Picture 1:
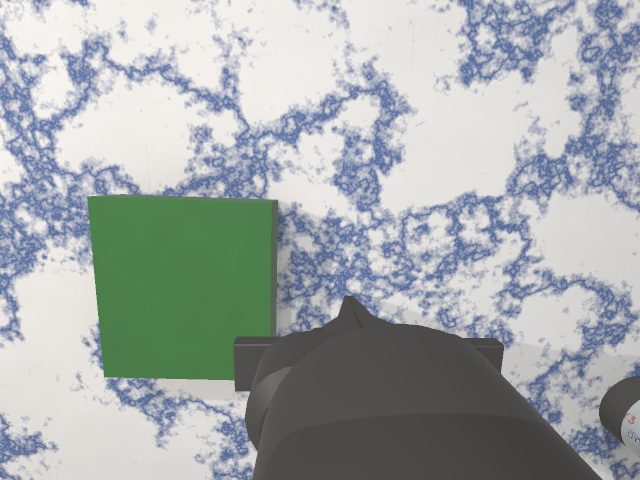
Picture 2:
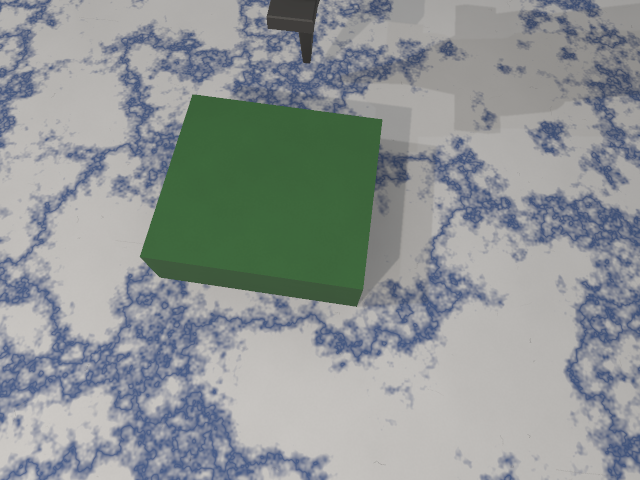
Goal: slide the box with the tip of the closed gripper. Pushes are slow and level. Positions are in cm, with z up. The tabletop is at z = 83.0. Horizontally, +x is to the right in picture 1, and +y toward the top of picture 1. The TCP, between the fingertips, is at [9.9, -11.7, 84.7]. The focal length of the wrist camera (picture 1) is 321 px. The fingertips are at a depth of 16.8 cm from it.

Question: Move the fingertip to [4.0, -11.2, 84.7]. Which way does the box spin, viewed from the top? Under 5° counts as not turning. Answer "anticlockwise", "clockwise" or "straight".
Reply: straight
